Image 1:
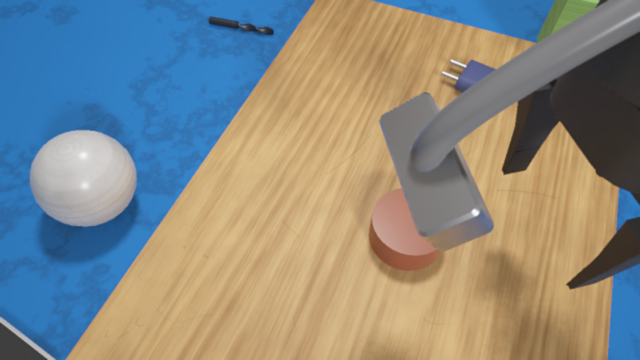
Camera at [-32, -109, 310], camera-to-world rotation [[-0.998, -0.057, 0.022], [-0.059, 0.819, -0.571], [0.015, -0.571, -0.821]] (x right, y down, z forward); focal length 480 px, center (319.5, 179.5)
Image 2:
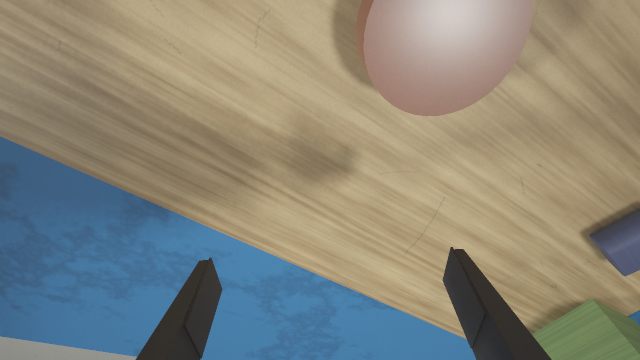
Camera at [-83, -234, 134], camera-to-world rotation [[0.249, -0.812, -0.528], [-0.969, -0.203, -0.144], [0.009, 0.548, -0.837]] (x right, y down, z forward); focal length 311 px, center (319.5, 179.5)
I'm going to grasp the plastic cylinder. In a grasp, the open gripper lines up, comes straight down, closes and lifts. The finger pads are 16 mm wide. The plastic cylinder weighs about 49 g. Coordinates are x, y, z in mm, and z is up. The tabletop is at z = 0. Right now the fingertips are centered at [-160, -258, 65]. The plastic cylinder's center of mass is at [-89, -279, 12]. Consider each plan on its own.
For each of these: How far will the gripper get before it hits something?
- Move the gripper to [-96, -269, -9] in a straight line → About 54 mm
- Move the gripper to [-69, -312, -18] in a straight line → About 91 mm
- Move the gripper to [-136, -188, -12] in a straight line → About 90 mm
